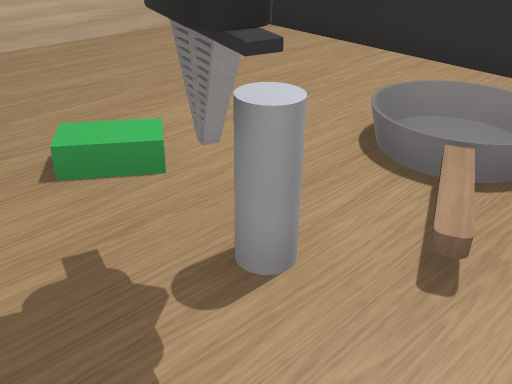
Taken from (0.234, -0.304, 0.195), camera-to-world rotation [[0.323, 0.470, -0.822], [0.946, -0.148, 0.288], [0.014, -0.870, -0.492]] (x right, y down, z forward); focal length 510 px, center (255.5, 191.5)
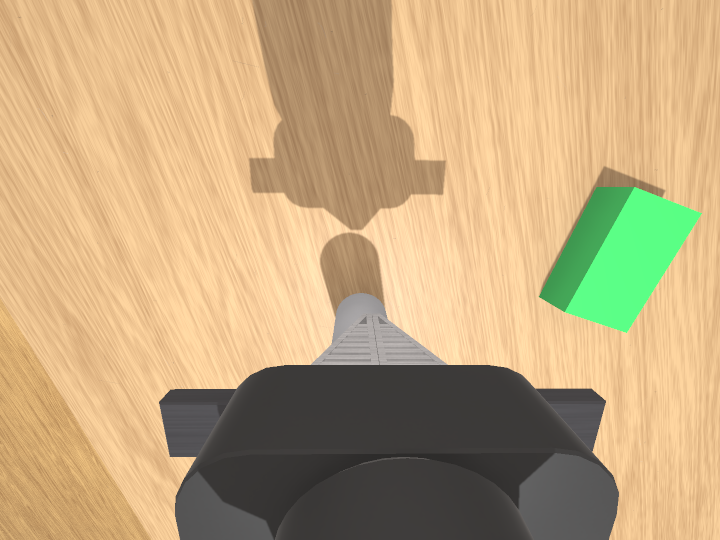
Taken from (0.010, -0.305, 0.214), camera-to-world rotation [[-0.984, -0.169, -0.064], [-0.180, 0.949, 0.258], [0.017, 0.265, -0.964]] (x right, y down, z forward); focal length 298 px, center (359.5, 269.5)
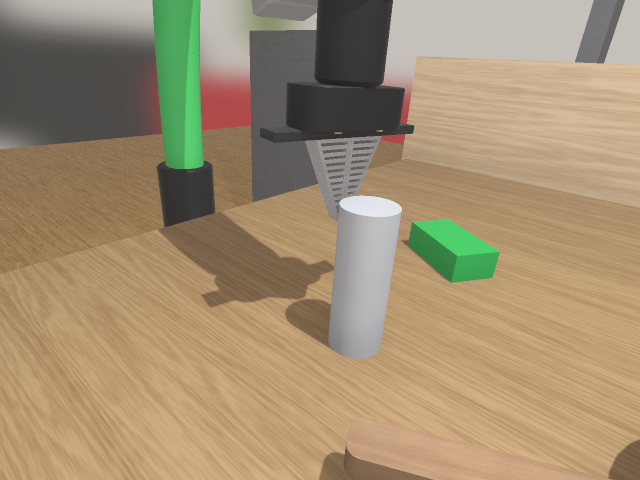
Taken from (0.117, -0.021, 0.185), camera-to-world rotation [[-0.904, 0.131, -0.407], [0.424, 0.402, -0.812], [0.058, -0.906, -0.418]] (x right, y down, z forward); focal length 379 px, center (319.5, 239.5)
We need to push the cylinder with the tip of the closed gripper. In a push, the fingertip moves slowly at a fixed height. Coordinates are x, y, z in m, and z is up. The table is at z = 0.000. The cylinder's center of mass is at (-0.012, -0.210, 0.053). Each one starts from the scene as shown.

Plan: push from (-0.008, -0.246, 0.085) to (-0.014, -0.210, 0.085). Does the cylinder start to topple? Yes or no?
Yes

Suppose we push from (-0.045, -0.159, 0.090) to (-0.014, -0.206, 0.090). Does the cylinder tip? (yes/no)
yes
